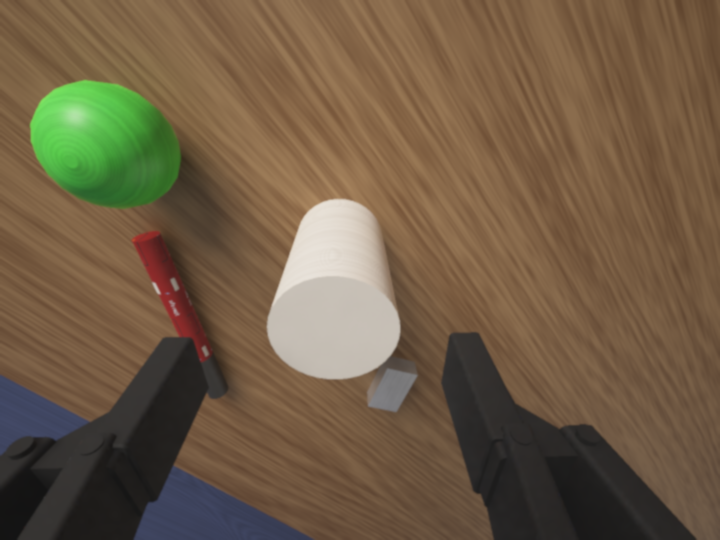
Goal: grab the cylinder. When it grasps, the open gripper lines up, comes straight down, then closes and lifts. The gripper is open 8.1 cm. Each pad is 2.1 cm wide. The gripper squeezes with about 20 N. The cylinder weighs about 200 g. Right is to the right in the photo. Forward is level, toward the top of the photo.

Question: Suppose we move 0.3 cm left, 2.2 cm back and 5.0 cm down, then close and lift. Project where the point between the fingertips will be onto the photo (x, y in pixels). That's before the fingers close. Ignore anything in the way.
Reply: [328, 320]

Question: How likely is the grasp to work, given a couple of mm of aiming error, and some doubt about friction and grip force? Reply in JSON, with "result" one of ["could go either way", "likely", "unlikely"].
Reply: {"result": "likely"}

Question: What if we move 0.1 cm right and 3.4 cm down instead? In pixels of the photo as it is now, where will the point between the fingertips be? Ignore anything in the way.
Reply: [332, 303]

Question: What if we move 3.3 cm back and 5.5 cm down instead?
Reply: [334, 330]
